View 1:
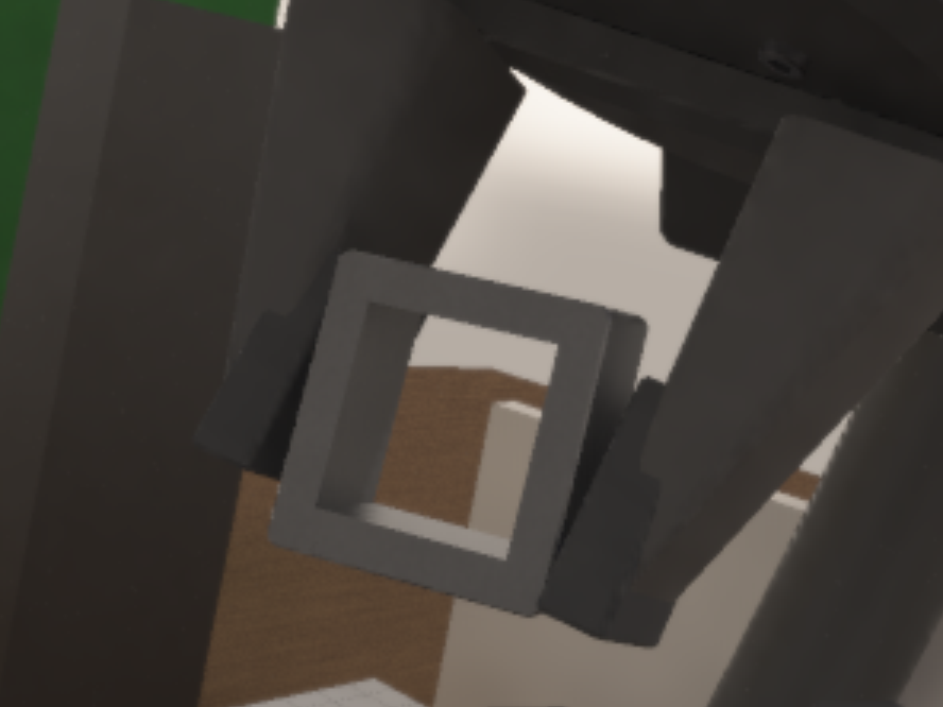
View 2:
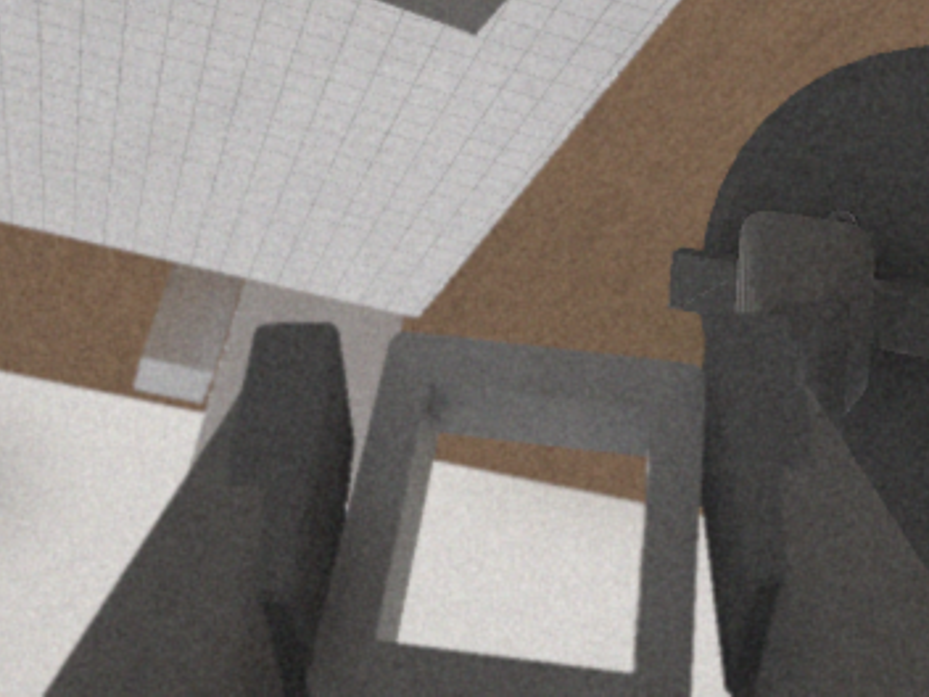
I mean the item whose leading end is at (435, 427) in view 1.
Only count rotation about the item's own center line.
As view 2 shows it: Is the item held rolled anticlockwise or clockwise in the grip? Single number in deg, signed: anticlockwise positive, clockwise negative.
-8.6
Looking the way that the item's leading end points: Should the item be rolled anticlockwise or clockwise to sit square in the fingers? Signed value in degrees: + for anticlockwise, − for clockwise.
8.6
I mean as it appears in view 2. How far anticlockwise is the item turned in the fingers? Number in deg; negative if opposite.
-8.6
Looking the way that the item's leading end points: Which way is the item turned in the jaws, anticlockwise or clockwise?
Clockwise
